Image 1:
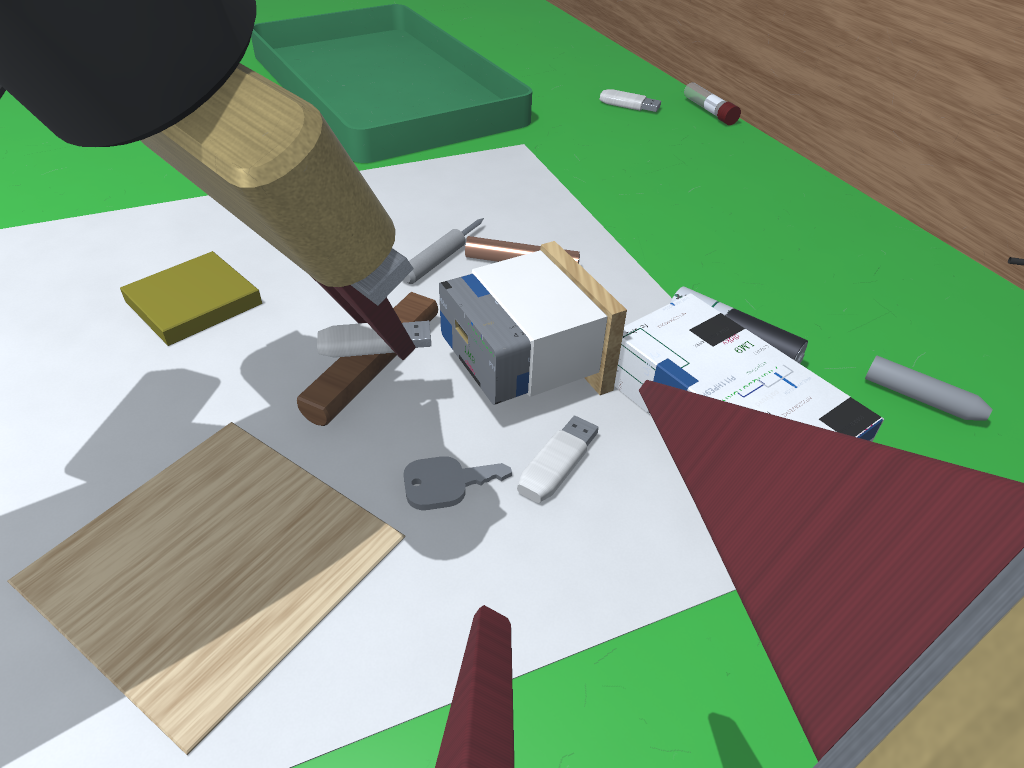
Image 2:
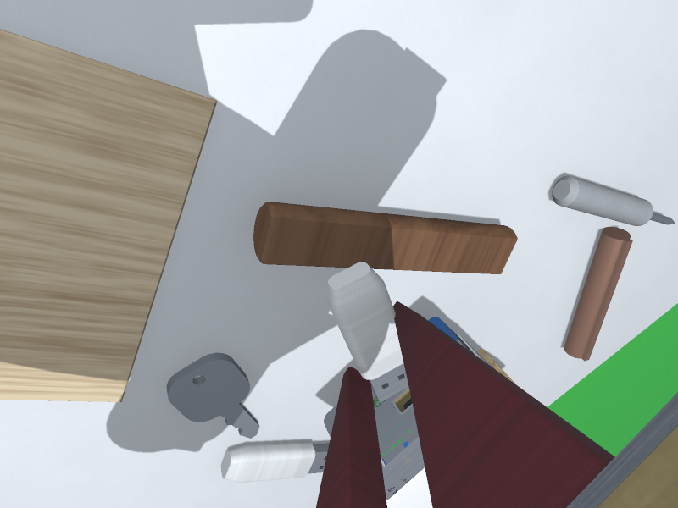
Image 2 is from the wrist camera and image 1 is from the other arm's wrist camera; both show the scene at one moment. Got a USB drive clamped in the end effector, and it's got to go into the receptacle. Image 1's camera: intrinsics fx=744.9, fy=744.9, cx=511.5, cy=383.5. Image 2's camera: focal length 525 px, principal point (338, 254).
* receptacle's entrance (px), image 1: (461, 331)
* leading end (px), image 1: (430, 333)
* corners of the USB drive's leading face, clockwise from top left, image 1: (429, 320), (430, 328), (431, 346), (431, 338)
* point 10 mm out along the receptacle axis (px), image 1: (440, 338)
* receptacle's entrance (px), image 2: (412, 394)
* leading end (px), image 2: (394, 387)
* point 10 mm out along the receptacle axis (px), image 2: (395, 382)
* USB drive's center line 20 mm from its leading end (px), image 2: (376, 343)
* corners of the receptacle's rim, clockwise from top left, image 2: (394, 401), (422, 375), (430, 386), (401, 413)
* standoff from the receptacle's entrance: 14 mm
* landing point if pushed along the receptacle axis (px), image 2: (418, 404)
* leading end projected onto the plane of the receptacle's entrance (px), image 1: (461, 324)

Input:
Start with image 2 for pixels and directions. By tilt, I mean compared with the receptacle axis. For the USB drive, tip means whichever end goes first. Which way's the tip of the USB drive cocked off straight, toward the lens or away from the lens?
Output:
Away

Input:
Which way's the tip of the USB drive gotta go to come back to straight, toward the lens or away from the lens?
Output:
Toward

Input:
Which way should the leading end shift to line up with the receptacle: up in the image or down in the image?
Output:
up

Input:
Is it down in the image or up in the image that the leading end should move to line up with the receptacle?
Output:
up

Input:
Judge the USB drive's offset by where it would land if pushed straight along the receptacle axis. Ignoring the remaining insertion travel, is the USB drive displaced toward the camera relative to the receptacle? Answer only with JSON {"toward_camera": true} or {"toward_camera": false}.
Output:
{"toward_camera": true}

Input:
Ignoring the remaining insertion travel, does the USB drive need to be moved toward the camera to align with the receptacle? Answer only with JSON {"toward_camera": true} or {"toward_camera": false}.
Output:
{"toward_camera": false}

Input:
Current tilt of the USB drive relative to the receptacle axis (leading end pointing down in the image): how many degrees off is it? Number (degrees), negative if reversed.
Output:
20.1

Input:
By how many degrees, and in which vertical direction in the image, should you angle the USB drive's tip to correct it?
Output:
20.1° up

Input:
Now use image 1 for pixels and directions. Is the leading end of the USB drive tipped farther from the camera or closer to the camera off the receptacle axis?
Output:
closer
